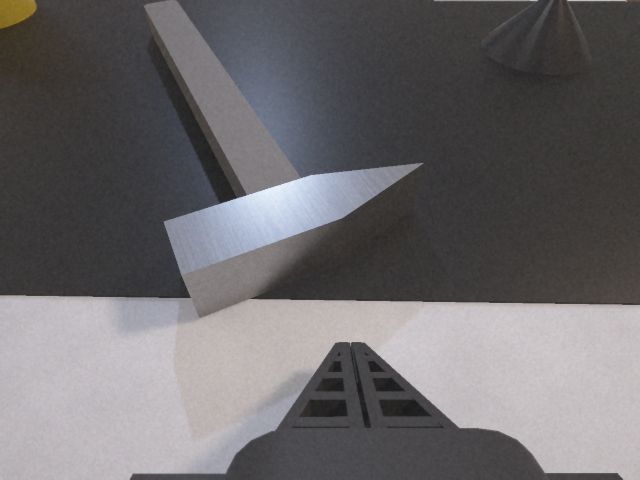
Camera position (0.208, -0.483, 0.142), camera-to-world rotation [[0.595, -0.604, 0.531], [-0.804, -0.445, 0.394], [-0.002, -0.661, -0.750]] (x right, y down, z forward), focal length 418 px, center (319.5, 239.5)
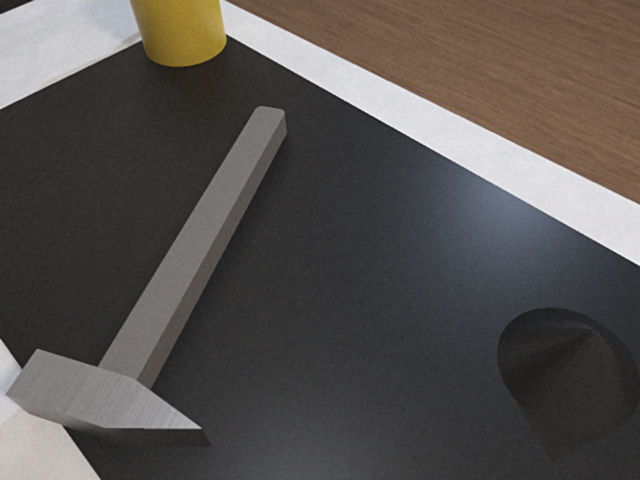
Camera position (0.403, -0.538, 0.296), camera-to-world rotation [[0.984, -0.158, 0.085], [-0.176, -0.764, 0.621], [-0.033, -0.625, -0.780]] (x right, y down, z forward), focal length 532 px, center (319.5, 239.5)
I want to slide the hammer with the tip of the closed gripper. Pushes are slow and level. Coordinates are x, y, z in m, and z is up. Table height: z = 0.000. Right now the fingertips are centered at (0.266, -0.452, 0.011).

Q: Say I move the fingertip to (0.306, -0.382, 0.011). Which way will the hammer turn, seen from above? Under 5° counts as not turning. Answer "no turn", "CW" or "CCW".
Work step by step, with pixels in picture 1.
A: The push goes from (349, 351) to (271, 202).
In picture 1, it goes mostly up.
The center of mass is at (272, 206). Projected to the push's height, it's at (273, 211).
The push's line passes through the center of mass.
Pushing up, through the center of mass, slides it with almost no turn.
Answer: no turn

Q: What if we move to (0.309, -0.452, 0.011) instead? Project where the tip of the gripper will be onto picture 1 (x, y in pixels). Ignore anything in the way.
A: (410, 270)

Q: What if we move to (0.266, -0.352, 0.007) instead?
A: (159, 231)

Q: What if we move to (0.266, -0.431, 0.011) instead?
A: (301, 319)

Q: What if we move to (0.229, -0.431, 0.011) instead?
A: (226, 404)
